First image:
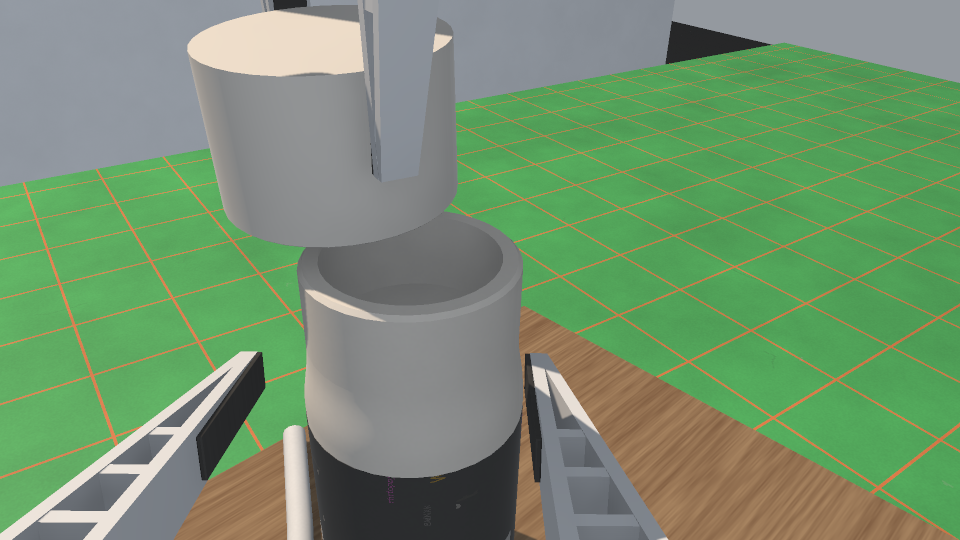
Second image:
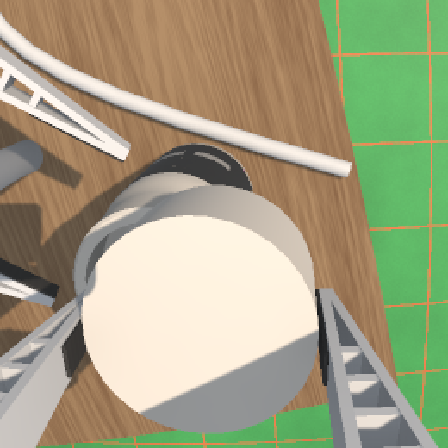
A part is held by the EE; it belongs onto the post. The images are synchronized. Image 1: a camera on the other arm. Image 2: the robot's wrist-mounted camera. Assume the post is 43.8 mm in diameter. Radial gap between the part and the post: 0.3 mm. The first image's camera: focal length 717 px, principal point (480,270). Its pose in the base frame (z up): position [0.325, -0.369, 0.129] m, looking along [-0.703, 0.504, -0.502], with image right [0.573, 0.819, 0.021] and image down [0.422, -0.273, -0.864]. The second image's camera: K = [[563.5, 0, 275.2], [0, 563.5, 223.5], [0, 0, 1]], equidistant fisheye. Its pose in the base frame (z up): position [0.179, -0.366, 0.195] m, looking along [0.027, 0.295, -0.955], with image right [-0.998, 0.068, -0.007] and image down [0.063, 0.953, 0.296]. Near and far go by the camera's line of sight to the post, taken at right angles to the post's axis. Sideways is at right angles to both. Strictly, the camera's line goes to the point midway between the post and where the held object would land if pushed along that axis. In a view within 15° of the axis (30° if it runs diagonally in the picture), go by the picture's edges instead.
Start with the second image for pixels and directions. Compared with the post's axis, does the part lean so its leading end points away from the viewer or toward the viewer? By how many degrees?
2.1° away
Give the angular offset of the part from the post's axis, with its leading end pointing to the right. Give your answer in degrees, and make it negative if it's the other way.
2.6
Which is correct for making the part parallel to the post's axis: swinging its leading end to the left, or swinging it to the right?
Left
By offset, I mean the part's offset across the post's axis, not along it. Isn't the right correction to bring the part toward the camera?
No
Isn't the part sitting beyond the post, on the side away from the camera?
No
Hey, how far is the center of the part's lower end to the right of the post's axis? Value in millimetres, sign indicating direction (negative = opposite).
15.3
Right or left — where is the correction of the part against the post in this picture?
Left
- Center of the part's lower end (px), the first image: (343,189)
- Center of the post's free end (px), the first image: (411,255)
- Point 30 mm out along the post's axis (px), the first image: (406,104)
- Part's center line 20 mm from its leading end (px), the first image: (331,94)
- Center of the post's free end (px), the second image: (149,287)
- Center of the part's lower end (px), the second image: (217,279)
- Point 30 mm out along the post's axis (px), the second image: (120,342)
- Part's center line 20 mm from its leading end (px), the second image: (204,311)
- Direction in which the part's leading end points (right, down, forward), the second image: [0.03, -0.25, 0.97]
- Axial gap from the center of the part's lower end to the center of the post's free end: 7.8 mm
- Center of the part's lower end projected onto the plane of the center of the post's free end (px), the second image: (220,268)
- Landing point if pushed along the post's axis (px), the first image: (345,223)
